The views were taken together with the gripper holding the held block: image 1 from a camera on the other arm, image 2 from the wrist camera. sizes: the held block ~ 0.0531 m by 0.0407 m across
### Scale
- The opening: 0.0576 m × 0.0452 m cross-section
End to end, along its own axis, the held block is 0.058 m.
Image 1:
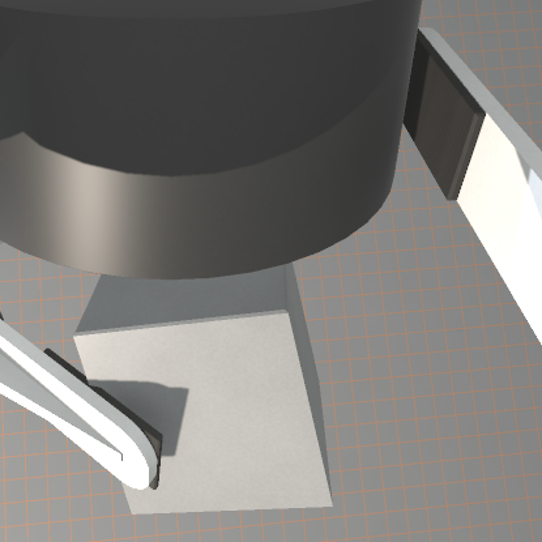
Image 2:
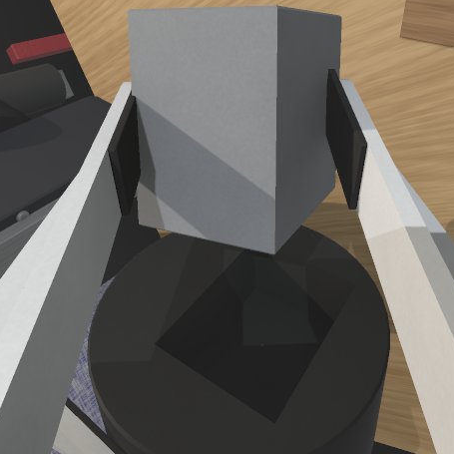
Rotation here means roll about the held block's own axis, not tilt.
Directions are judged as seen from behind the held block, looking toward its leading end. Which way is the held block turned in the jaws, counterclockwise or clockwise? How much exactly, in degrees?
clockwise, 28 degrees

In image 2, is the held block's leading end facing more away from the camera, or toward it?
away

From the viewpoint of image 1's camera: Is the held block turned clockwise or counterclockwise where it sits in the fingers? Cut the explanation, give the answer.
counterclockwise

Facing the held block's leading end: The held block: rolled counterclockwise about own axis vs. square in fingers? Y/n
yes

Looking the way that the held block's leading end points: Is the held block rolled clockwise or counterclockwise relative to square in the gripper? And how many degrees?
clockwise, 28 degrees
